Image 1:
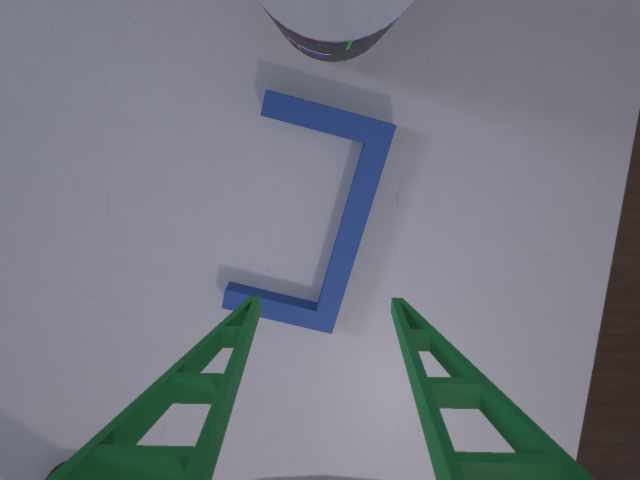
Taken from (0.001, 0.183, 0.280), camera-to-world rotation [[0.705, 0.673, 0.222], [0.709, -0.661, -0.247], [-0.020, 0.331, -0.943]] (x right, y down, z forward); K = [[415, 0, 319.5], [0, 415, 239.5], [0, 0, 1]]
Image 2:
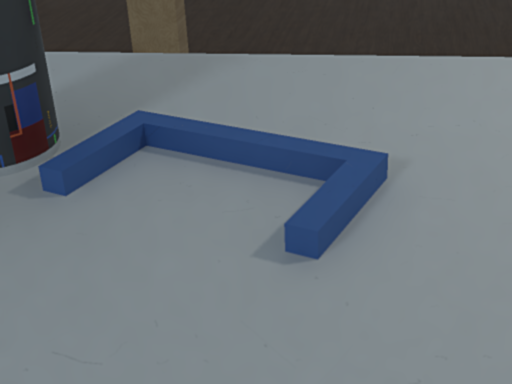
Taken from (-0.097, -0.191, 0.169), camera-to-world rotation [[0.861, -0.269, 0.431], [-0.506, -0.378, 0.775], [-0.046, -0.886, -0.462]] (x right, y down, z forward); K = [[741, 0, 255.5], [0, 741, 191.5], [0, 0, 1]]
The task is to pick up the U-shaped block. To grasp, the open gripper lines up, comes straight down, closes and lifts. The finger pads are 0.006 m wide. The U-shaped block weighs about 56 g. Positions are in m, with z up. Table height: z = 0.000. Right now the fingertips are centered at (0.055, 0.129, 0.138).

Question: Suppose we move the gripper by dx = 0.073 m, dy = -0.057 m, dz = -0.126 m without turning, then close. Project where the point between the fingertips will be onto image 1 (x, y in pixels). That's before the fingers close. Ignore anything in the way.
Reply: (341, 332)

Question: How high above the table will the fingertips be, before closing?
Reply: 0.011 m

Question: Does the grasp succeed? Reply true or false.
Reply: false

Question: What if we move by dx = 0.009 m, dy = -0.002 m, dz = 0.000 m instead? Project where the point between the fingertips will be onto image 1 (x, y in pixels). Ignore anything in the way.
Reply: (339, 322)

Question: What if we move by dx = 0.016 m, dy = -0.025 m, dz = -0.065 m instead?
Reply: (315, 294)

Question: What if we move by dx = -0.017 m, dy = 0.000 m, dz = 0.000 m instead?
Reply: (294, 275)

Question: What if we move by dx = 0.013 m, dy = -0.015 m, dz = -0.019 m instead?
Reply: (323, 323)

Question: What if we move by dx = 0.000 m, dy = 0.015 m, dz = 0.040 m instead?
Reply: (362, 338)

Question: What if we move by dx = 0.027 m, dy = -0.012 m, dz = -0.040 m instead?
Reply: (347, 315)

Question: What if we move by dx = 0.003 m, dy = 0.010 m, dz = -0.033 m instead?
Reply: (347, 258)

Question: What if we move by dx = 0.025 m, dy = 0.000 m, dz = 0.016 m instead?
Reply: (374, 368)
